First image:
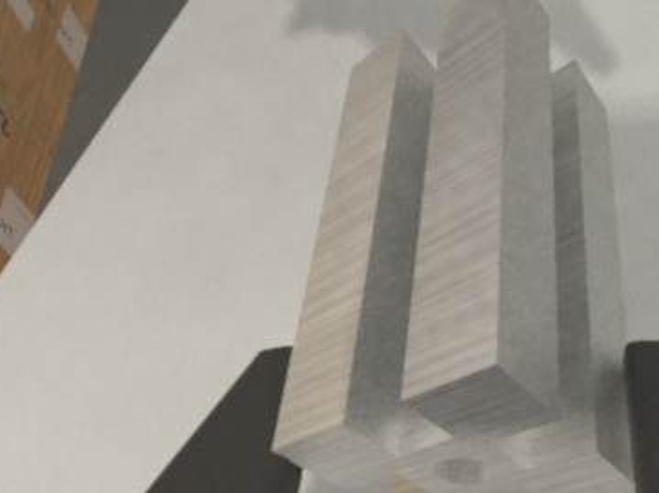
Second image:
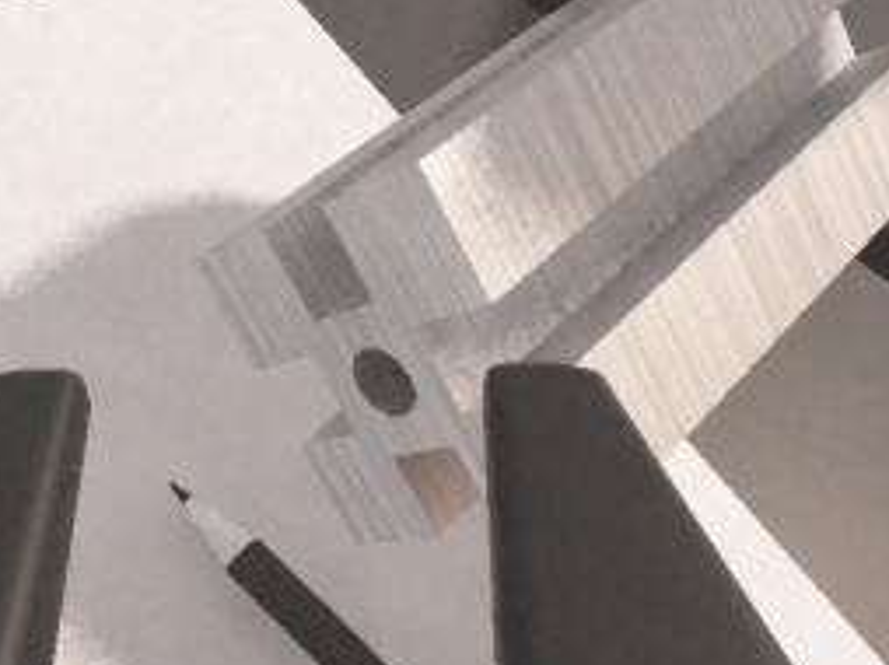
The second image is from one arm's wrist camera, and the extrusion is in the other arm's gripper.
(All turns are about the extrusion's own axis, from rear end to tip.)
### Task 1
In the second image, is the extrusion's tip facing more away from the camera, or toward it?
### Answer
toward

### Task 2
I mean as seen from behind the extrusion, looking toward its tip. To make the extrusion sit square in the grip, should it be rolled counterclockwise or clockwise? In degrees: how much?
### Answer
clockwise, 32°

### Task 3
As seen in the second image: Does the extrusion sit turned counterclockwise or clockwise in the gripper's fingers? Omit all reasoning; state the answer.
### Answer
clockwise

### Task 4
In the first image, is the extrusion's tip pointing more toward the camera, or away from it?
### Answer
away
